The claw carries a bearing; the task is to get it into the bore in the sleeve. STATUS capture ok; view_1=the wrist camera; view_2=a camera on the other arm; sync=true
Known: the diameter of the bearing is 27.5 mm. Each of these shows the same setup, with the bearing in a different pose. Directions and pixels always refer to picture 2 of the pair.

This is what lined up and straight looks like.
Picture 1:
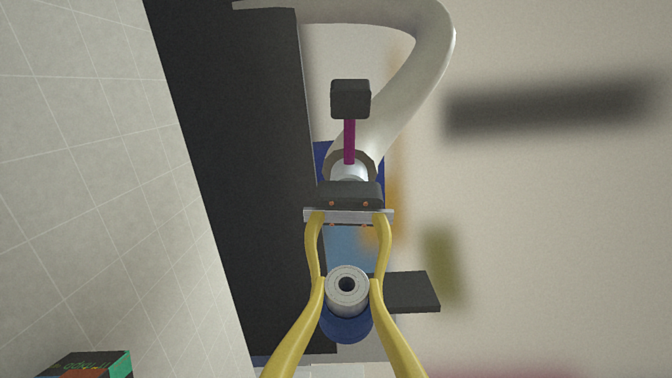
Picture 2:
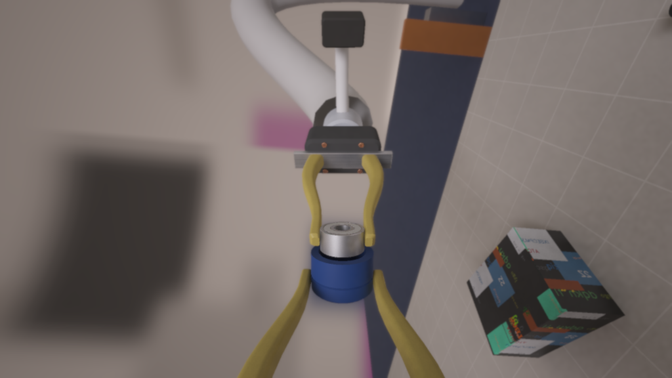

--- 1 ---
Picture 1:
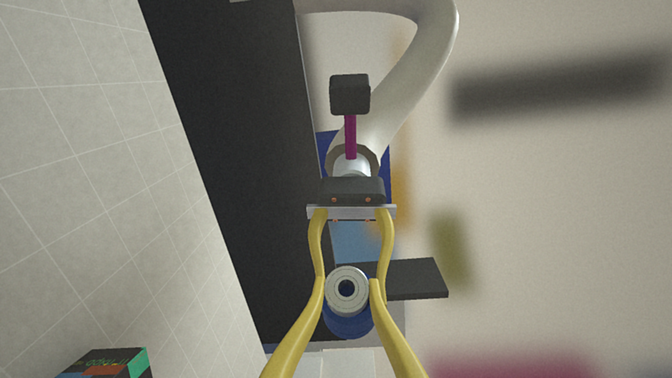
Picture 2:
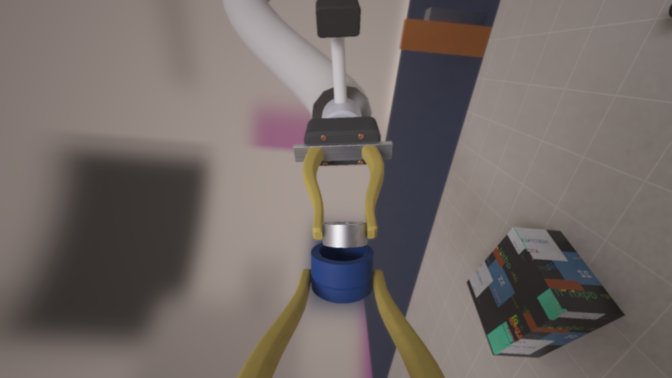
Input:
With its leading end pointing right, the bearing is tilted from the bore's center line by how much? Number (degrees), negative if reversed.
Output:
+1

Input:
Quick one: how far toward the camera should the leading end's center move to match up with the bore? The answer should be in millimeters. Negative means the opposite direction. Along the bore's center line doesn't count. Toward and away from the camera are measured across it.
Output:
+1.7

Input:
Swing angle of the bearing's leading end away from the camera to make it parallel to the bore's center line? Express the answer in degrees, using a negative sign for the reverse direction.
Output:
+12

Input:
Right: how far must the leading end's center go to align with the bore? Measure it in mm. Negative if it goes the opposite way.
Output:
-1.6
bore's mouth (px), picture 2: (342, 250)
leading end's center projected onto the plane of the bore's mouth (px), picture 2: (344, 249)
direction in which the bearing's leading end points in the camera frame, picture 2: [0.00, 1.00, -0.05]

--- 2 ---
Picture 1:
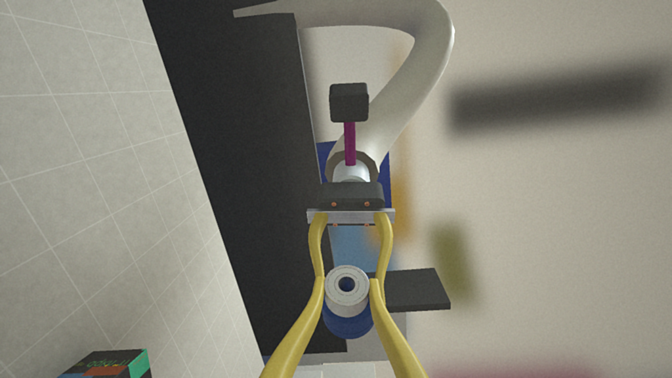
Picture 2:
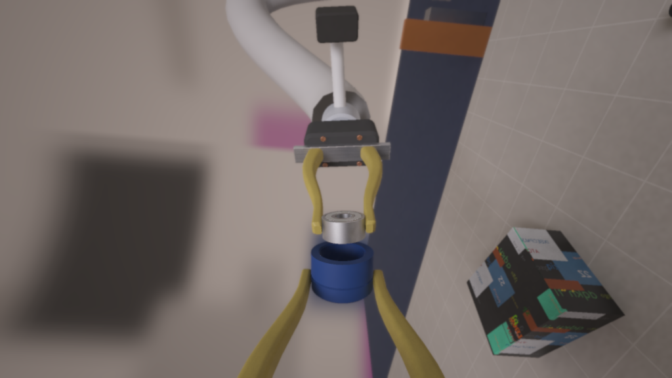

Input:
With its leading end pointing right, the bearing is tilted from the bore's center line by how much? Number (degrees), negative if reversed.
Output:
+2

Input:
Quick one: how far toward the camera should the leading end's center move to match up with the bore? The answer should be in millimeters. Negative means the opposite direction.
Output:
+5.5

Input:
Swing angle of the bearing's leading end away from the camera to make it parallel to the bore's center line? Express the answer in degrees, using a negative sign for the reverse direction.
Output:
0

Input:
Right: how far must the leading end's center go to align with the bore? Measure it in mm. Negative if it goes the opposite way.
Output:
-1.1
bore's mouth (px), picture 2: (342, 250)
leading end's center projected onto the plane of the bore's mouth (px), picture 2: (343, 247)
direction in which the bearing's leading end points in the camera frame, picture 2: [0.04, 0.99, 0.16]

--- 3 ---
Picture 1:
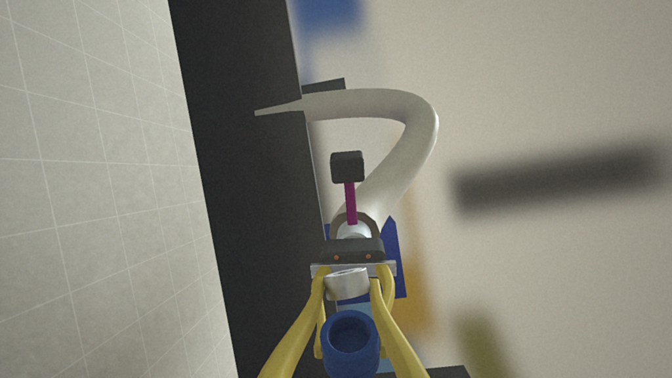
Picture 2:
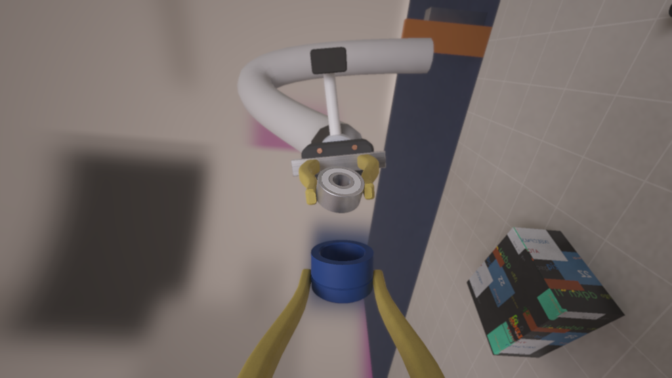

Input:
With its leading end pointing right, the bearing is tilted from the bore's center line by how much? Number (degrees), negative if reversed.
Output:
-9

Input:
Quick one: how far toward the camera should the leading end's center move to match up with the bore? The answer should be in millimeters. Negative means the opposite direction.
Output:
+2.0

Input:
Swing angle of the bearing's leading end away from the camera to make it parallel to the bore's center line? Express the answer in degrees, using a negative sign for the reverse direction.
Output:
-32

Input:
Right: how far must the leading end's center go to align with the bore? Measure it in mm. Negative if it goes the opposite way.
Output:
+2.7
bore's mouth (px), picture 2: (342, 250)
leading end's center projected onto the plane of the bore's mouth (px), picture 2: (337, 249)
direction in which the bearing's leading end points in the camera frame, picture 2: [-0.15, 0.74, 0.65]

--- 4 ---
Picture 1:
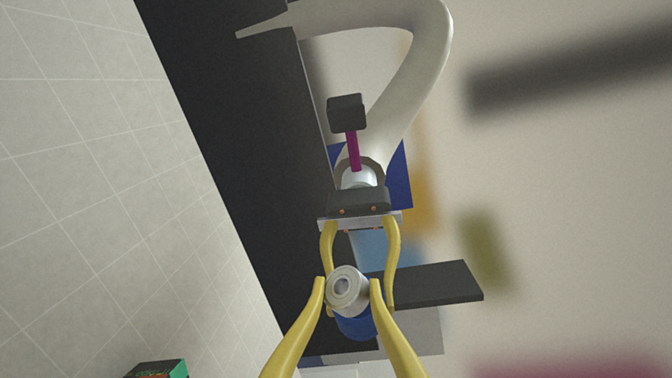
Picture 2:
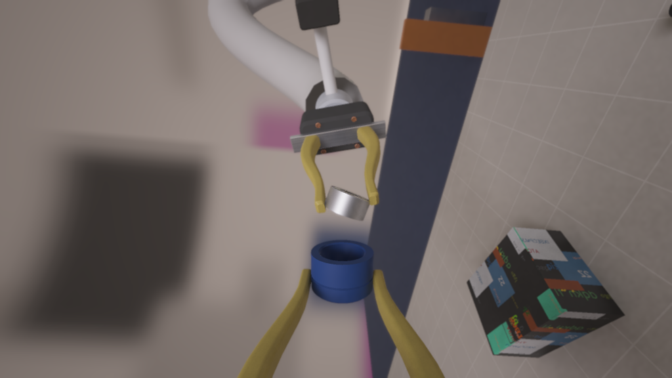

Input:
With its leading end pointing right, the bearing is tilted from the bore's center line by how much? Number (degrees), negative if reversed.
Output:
-21

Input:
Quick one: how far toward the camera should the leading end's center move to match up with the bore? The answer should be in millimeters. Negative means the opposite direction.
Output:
+9.0

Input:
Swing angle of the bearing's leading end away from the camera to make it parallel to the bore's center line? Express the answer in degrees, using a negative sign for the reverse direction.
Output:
+5

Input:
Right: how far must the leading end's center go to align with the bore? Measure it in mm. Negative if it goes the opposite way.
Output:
-0.7
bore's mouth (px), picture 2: (342, 250)
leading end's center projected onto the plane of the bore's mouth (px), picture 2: (343, 245)
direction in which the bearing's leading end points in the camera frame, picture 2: [-0.36, 0.93, 0.08]
